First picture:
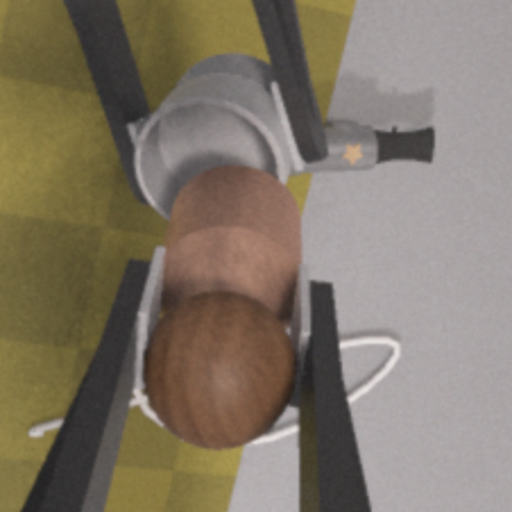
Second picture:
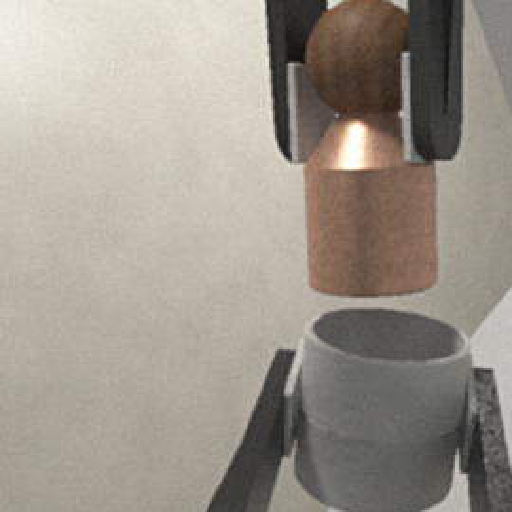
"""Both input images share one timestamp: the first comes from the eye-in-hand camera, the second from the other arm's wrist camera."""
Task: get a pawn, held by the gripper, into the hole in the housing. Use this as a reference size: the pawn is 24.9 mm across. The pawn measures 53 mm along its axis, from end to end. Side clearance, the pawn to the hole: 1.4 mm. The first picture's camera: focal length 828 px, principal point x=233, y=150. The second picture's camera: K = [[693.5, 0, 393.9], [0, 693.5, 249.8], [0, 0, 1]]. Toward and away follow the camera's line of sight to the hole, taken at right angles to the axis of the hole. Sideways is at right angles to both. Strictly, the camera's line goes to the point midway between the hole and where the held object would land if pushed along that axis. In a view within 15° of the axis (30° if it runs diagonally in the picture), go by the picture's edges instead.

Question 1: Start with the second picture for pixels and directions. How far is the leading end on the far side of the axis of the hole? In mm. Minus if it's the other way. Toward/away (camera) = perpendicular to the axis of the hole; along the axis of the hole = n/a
9
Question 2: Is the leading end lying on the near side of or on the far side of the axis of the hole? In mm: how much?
9 mm to the far side
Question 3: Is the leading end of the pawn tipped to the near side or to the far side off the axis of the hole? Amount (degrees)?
4° to the near side
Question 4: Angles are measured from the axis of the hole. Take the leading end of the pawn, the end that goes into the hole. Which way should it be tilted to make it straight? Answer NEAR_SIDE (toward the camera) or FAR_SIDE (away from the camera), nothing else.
FAR_SIDE
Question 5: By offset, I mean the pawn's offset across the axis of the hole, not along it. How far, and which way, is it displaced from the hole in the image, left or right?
4 mm left
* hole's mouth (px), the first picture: x=208, y=170
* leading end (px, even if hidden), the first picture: x=236, y=222
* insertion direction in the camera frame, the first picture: [0.20, -0.41, 0.89]
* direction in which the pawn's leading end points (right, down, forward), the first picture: [0.06, -0.43, 0.90]
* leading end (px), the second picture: x=373, y=284
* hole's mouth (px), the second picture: x=388, y=332
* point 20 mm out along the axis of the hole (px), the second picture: x=400, y=224
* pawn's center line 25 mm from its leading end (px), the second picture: x=369, y=153
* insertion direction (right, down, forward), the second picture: [-0.11, 0.97, 0.21]
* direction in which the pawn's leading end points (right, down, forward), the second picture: [0.02, 0.99, 0.15]
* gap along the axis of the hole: 6 mm
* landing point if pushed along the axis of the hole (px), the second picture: x=370, y=315
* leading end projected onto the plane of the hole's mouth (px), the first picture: x=242, y=207
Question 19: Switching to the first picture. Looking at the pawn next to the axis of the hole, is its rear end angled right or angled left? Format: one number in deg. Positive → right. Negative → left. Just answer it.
8
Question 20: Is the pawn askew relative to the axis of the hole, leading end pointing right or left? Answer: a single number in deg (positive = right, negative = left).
-8
